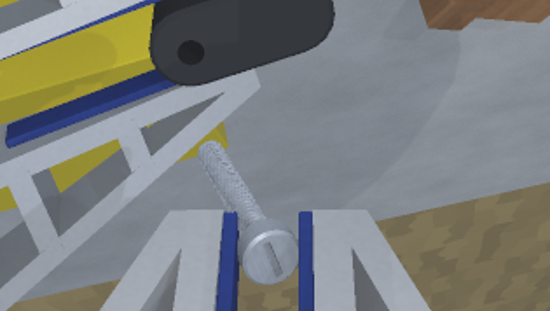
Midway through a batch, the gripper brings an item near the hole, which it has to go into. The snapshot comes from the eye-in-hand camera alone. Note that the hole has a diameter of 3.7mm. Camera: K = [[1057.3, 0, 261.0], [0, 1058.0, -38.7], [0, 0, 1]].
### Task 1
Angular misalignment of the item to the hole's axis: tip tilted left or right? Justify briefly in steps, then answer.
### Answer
Tip at (209, 151)
20 mm back along its center line: (262, 242)
If it were straight, that would be at (210, 255)
The difference has a component of 52.1 px right
At about 10.54 px/mm, that's 52.1 / 10.54 = 4.9 mm
Its rear end leans asin(4.9 / 20) = 14° that way, so its tip points left
=> Left

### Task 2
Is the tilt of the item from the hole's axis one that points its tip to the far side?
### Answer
Yes
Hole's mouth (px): (190, 52)
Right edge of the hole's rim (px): (204, 52)
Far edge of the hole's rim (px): (190, 65)
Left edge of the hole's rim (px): (177, 52)
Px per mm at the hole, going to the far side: 6.7
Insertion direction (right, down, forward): [-0.05, -0.32, 0.95]
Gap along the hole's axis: 27.8 mm
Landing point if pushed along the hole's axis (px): (208, 53)
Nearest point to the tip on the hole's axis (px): (187, 151)
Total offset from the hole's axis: 2.5 mm
